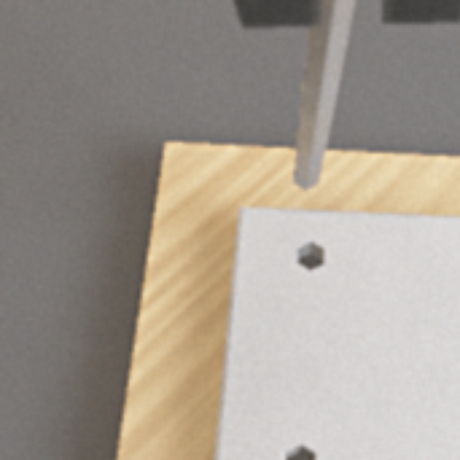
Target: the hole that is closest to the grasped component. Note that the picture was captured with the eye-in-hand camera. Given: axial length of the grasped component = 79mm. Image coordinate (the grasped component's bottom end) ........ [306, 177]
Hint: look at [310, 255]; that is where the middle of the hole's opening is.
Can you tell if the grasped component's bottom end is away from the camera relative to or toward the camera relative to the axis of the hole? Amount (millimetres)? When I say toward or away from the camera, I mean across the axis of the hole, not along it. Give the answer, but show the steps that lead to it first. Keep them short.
Tip at [306, 177], hole at [310, 255]
Gap along the axis ≈ 8.5 mm
Pushed straight in, it lands at [304, 200]
Its miss has a component of 54.6 px away from the camera
Scale that way ≈ 6.18 px/mm
Offset = 54.6 / 6.18 = 8.8 mm
So: away, 8.8 mm

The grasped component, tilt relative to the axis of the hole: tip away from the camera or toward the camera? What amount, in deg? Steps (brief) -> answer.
If it were straight, the grasped component would be seen about 25° from end-on
It's seen about 17° from end-on
Its rear end leans 25 - 17 = 8° toward the camera, so its tip points away from the camera
So: away, 8°

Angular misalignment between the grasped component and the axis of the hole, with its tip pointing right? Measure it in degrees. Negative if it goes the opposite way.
-1

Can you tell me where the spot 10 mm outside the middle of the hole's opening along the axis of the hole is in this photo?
[313, 230]
